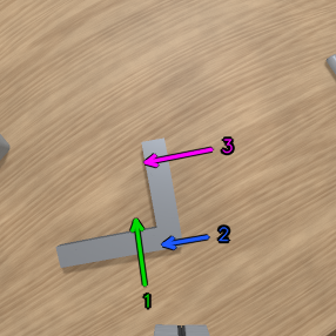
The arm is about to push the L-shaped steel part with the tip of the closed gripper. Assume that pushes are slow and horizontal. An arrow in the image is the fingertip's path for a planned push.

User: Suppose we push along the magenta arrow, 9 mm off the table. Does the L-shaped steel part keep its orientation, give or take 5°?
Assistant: No.
